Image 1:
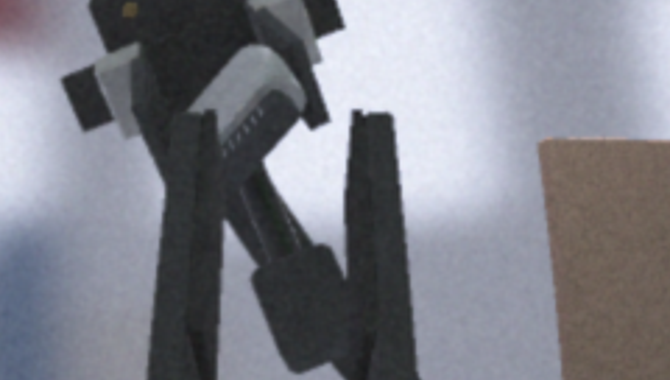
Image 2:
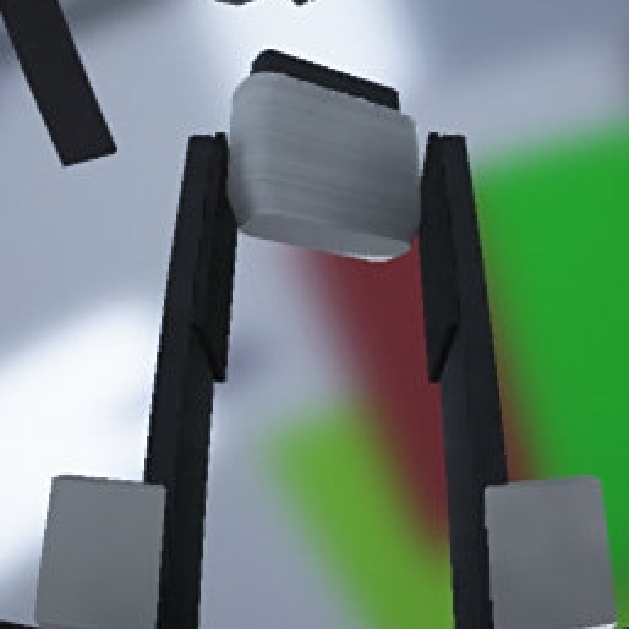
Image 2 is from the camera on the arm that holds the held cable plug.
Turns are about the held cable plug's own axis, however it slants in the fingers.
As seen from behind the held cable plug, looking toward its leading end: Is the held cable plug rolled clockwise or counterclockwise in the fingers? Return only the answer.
clockwise
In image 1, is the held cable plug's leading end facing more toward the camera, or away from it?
toward
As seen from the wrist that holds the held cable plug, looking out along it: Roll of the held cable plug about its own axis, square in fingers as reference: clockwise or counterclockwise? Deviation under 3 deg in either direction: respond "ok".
clockwise
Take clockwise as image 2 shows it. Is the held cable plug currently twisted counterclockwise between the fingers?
no
